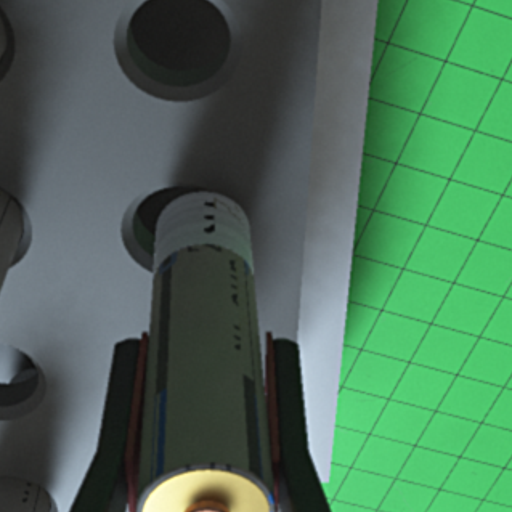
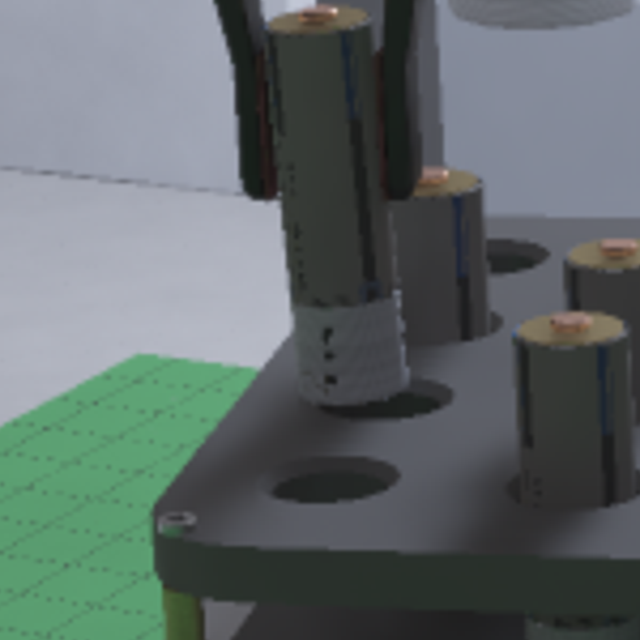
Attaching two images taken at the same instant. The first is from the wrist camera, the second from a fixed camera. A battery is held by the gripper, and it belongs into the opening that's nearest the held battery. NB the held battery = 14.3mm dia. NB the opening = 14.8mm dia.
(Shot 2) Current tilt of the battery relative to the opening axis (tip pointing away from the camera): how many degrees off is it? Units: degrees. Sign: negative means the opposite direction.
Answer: -1

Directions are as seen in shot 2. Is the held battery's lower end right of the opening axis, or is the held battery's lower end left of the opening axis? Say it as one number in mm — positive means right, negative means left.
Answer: -4

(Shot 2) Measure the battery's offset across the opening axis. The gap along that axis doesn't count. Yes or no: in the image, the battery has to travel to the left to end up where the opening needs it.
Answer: No

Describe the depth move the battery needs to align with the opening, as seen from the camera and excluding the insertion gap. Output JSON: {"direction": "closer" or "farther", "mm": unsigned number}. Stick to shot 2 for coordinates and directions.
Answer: {"direction": "farther", "mm": 1}

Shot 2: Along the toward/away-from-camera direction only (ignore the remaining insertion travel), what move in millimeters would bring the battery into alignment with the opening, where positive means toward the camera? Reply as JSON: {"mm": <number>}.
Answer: {"mm": -1}

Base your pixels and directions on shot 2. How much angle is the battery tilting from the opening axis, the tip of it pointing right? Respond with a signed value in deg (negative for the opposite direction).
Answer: 2
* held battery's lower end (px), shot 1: (202,229)
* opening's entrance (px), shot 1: (178,232)
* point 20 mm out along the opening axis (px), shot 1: (170,318)
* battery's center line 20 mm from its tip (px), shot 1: (204,317)
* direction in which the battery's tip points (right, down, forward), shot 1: [-0.04, -0.44, 0.90]
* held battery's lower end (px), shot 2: (353,389)
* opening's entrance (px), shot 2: (385,398)
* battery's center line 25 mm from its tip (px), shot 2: (335,206)
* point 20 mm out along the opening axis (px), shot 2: (377,252)
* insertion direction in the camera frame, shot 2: [0.06, 0.96, 0.26]
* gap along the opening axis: 2 mm
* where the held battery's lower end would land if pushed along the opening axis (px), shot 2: (354,402)
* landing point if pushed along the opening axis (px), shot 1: (203,223)

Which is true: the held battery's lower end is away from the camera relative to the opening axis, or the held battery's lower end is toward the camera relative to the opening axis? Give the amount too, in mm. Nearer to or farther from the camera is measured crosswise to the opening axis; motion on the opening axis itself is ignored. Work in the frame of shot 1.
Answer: toward, 2 mm

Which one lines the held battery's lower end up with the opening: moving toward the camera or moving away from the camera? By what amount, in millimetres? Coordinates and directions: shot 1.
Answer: away, 2 mm
